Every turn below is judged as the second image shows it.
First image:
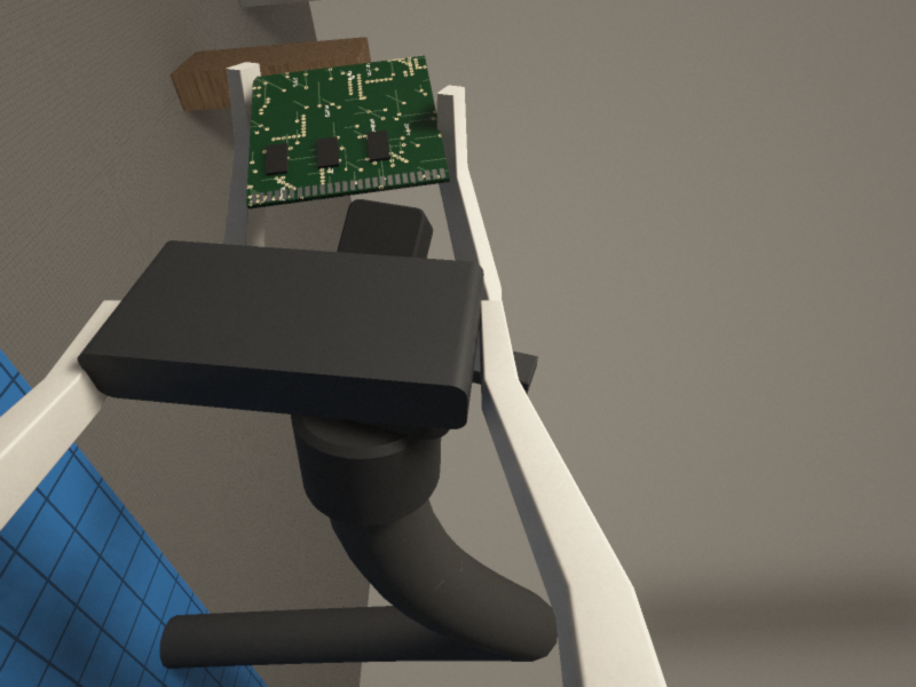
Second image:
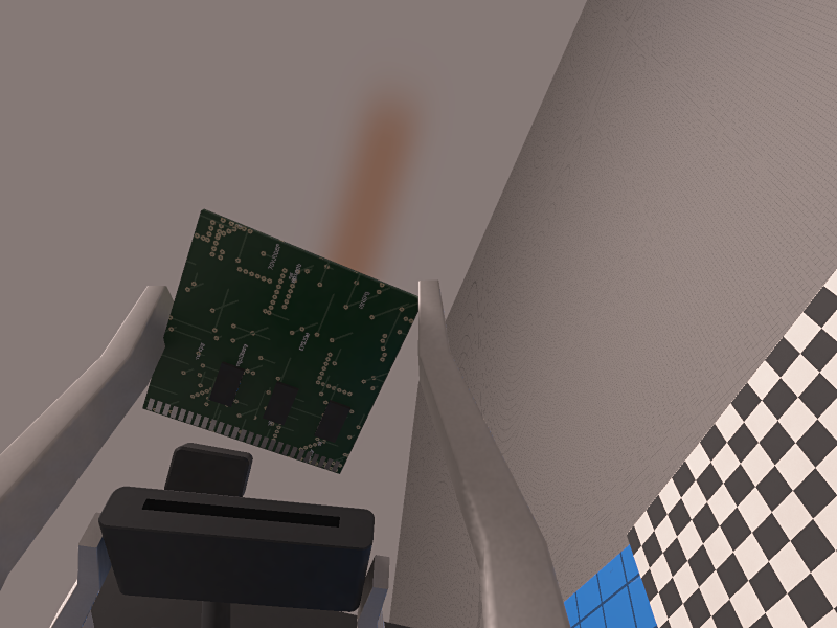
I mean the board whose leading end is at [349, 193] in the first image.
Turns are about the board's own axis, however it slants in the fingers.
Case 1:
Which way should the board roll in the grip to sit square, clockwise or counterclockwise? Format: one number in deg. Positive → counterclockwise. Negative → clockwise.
-3
